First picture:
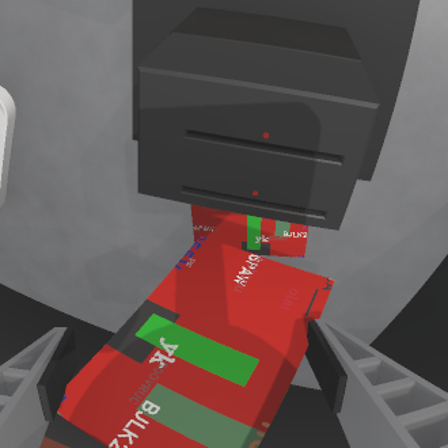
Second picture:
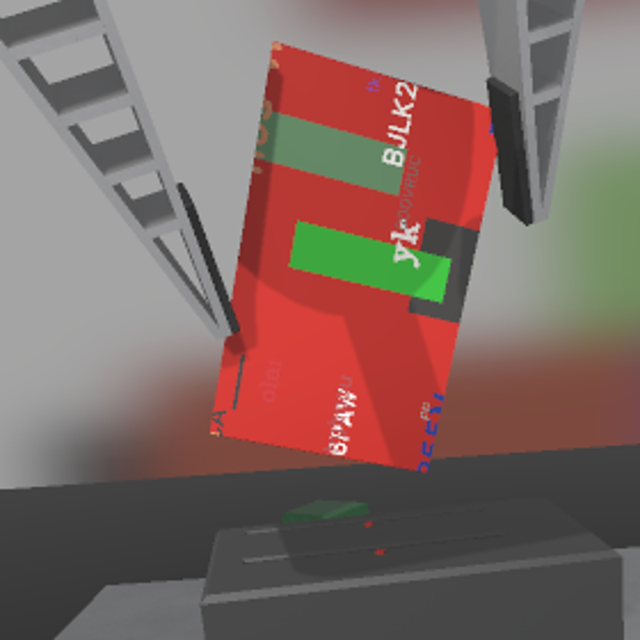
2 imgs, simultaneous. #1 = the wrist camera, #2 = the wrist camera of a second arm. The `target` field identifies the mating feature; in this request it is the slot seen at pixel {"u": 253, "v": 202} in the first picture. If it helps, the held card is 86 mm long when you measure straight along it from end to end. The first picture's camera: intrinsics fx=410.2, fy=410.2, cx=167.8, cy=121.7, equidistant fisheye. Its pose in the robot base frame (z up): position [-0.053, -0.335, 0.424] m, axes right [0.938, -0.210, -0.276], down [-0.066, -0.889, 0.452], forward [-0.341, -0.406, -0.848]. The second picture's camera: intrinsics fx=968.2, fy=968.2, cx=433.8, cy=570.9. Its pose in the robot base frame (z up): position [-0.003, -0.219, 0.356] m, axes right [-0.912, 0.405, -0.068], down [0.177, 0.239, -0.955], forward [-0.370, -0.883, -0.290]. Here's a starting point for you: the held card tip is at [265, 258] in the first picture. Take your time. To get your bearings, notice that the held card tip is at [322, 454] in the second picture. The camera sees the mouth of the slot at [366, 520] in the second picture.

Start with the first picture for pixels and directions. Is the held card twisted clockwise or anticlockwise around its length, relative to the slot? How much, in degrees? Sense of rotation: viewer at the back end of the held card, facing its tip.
Anticlockwise, 5°
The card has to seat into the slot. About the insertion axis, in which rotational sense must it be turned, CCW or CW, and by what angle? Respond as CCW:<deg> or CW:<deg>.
CW:5
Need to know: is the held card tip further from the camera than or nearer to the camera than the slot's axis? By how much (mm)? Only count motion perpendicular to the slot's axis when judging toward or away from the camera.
Further, 13.8 mm
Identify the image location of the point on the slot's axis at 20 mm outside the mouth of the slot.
[246, 238]
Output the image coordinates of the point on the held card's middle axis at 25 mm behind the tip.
[236, 305]
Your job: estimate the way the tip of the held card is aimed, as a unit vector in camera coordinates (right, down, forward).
[0.54, -0.40, 0.74]
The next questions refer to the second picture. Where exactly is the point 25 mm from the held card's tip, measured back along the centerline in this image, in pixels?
[341, 351]
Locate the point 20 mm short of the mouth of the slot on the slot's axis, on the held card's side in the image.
[359, 436]
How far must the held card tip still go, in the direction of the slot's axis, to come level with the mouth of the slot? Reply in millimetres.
14.5 mm
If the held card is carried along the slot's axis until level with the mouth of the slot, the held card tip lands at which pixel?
[327, 512]
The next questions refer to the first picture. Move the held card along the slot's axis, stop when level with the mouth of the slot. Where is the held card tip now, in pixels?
[268, 232]
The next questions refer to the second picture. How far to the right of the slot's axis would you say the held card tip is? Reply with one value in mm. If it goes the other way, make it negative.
-9.2
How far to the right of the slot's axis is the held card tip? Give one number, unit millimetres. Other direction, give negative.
-9.2
